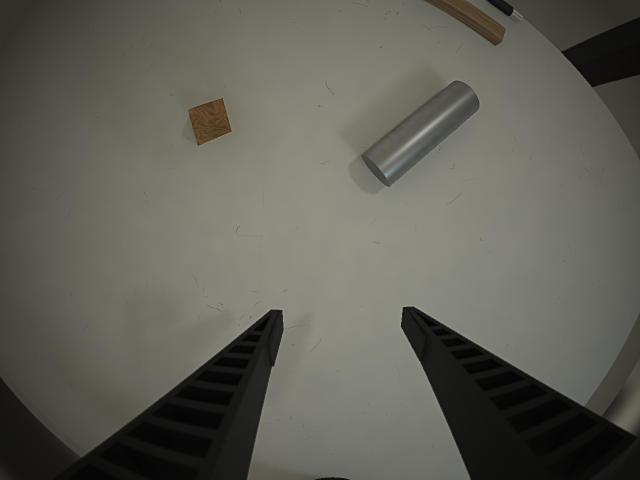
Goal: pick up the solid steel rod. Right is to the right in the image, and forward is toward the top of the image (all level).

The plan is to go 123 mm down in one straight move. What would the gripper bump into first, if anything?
The table
